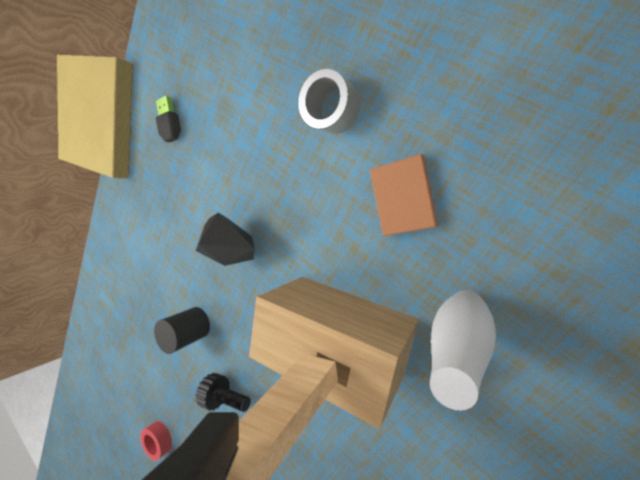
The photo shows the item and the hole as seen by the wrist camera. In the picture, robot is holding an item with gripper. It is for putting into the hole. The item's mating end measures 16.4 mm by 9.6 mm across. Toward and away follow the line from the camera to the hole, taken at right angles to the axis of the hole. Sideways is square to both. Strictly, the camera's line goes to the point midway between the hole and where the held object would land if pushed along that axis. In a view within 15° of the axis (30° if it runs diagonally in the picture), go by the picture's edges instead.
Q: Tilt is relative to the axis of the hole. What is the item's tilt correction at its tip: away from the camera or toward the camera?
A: The tip needs 7° away from the camera.

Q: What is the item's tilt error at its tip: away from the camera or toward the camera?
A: The tip is off by 7° toward the camera.

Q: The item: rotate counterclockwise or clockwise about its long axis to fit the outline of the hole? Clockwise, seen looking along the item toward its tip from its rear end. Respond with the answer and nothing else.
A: Clockwise

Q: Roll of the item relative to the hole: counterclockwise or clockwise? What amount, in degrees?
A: Counterclockwise, 14°
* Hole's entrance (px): [331, 369]
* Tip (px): [320, 367]
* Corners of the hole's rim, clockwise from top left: [317, 351], [350, 367], [346, 387], [313, 370]
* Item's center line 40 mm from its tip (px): [259, 441]
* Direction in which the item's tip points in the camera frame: [0.49, -0.25, 0.83]
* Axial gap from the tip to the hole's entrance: 3.2 mm
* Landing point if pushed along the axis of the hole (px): [323, 363]
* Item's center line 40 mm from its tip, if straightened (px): [260, 428]
